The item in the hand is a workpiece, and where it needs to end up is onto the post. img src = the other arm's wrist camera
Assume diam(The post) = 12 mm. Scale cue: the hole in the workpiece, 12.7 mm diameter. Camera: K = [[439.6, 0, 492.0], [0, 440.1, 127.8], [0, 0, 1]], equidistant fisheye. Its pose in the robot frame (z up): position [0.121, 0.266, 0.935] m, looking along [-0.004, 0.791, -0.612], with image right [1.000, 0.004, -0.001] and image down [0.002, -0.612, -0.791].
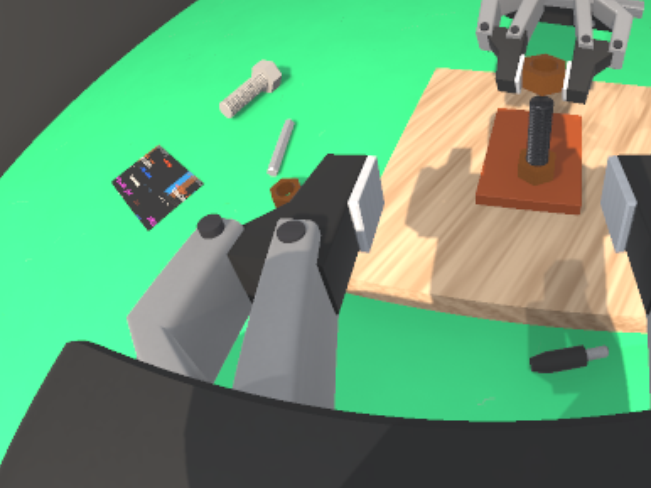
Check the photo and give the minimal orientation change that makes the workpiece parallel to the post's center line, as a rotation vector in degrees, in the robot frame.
[0, 0, 0]
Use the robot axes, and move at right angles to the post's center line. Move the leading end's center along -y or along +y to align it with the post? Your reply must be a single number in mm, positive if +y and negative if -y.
0.3
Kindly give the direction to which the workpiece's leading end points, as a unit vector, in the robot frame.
[0.00, 0.00, -1.00]
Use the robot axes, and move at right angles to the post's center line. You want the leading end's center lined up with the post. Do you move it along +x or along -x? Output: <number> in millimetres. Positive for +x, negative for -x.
0.1
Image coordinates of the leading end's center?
[543, 83]
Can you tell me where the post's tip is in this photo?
[542, 101]
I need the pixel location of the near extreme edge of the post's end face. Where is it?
[541, 108]
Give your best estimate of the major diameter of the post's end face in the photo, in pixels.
24 px
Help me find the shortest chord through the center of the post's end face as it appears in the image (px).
13 px
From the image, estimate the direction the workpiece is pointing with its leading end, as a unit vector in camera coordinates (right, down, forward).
[0.00, 0.79, 0.61]
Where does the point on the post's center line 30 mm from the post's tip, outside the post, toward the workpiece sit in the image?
[546, 45]
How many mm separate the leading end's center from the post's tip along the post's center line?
10.2 mm
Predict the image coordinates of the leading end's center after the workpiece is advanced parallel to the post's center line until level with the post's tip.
[541, 101]
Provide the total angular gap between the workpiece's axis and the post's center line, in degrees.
0°
